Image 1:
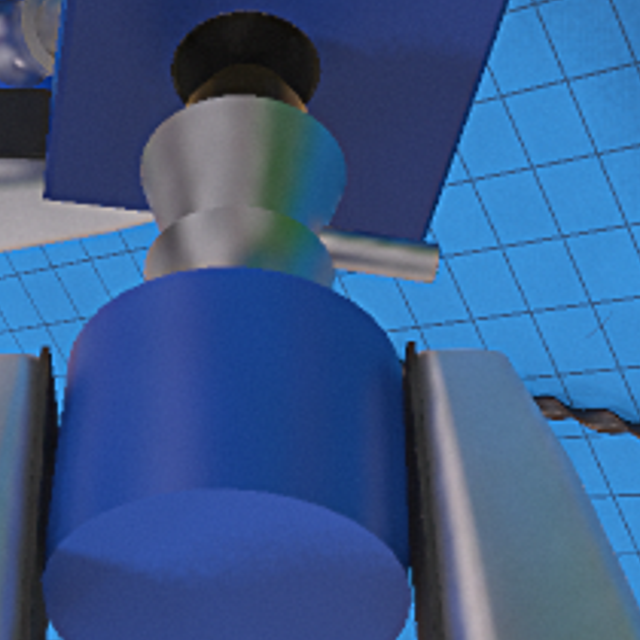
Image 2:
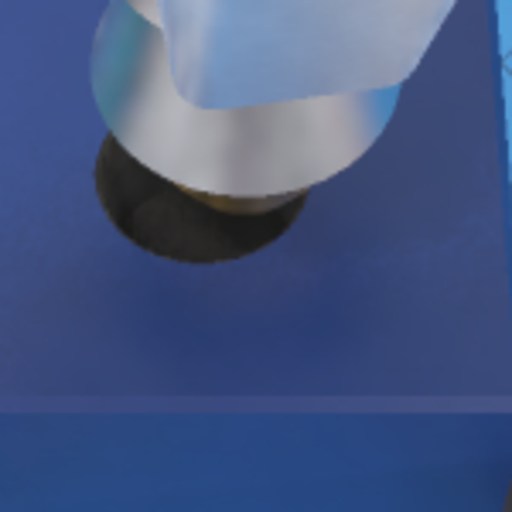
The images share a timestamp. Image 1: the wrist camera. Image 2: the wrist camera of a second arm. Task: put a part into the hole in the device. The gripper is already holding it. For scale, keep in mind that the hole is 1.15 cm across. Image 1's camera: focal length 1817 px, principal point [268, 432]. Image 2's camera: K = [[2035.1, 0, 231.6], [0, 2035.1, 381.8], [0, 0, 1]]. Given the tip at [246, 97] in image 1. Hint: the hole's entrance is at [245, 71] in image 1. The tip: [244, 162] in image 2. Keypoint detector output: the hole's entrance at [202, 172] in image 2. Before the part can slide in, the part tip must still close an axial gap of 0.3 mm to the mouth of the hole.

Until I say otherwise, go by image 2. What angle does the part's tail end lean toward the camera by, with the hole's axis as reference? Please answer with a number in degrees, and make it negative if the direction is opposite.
2
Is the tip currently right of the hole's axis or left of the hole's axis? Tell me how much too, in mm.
right, 2.3 mm
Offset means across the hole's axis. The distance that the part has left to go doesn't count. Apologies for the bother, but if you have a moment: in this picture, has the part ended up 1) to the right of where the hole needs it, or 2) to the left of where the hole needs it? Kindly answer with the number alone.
1
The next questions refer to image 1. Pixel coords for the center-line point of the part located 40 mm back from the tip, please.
[230, 484]
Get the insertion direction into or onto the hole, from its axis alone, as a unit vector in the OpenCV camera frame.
[-0.02, -0.77, 0.64]
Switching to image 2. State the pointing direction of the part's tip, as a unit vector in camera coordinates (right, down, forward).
[-0.01, 0.45, 0.90]
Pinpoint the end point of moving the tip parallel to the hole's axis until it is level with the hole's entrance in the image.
[244, 165]
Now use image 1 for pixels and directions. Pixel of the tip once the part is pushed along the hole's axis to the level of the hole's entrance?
[246, 94]
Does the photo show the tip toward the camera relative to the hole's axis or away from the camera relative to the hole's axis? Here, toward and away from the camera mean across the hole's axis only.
away
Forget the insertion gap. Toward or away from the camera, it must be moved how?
Toward the camera
